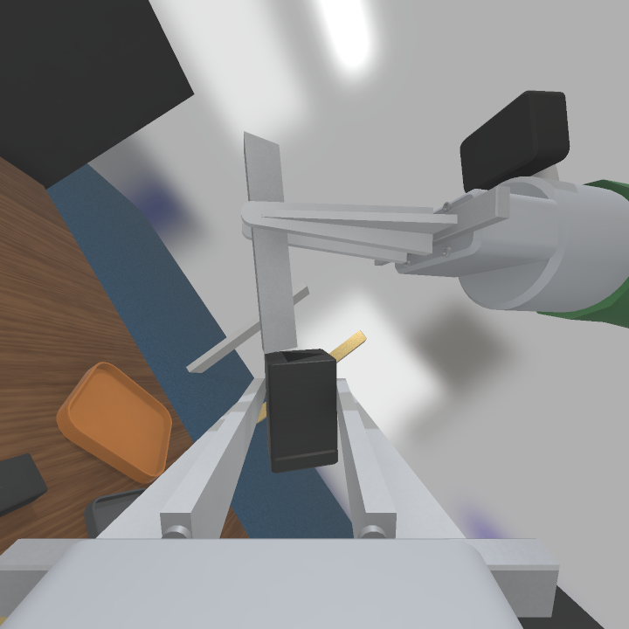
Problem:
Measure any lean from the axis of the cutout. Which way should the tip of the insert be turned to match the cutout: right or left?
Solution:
Left
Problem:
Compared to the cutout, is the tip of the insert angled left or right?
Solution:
Right.
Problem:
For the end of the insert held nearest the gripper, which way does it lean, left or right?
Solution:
left
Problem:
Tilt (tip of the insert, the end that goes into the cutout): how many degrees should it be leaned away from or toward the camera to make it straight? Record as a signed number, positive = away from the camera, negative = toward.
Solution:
3.2°
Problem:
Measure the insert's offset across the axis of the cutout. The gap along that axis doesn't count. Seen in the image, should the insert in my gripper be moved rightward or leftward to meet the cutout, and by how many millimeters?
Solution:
Rightward, 11 mm
